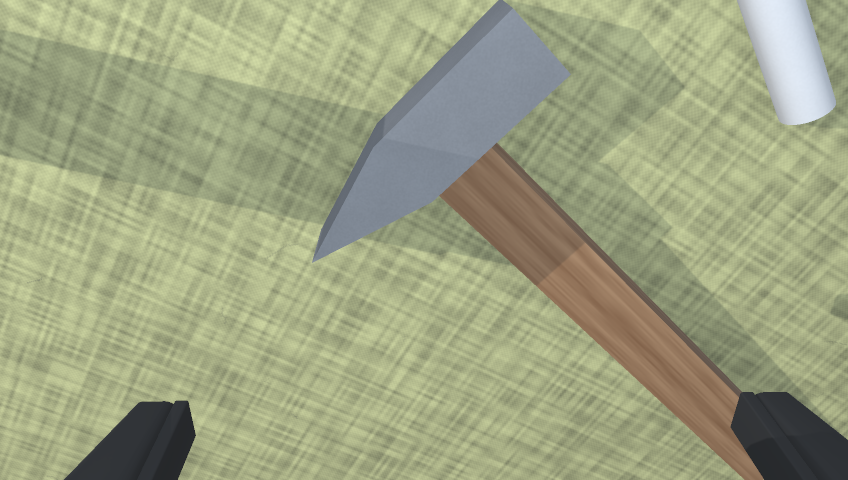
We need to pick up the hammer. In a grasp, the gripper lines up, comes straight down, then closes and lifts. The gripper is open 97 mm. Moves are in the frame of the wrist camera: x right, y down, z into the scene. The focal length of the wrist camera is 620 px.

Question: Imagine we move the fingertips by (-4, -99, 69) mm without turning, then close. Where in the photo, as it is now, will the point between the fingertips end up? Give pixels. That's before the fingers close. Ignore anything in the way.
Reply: (437, 4)

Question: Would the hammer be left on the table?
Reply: Yes.

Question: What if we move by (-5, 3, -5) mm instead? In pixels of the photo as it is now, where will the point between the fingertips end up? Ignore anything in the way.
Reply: (440, 440)

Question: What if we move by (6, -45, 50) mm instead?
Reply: (474, 187)

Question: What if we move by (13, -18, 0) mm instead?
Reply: (536, 313)

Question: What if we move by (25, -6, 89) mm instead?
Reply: (526, 318)

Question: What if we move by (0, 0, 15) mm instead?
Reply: (461, 392)

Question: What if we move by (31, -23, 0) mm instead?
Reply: (640, 284)

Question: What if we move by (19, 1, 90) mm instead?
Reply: (507, 338)
